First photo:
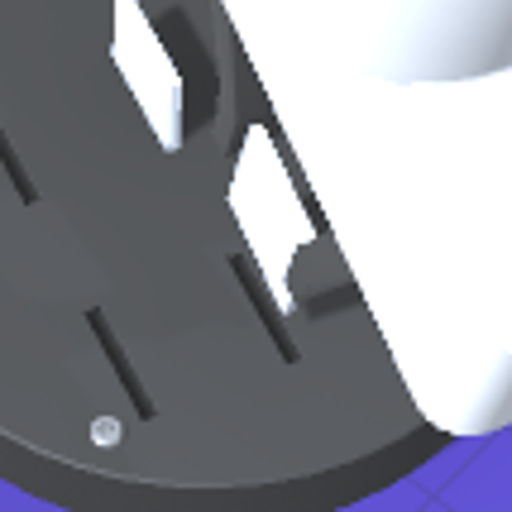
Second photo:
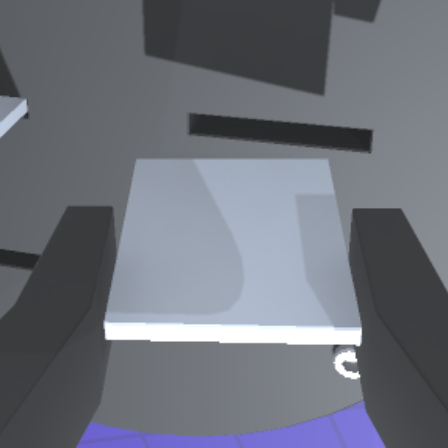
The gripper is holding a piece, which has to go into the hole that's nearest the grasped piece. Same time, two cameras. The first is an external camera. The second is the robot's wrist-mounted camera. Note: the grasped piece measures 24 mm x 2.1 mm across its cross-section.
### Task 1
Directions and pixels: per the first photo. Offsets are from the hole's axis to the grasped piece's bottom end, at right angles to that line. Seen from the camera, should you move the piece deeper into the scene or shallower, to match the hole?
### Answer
Shallower
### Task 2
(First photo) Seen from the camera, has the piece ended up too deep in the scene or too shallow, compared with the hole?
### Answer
Too deep
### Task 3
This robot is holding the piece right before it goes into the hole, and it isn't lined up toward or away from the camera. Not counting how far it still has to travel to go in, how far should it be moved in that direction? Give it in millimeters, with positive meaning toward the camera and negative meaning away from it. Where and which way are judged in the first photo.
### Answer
+3 mm
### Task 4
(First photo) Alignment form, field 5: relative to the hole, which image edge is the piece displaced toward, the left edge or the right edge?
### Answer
Left edge
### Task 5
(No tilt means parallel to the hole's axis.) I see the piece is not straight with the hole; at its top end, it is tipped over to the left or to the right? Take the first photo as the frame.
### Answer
It is tipped to the right.
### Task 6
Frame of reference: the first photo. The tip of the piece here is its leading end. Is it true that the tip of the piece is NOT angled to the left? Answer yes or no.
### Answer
no
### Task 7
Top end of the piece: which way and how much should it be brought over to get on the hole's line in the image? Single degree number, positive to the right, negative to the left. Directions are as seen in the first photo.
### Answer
-5°
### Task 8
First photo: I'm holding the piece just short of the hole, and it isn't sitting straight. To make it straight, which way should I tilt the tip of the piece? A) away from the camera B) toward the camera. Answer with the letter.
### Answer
B
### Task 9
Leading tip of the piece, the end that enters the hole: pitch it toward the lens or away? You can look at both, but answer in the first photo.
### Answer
Toward the lens
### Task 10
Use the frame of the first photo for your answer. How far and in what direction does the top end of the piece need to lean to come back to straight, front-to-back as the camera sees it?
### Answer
12° away from the camera
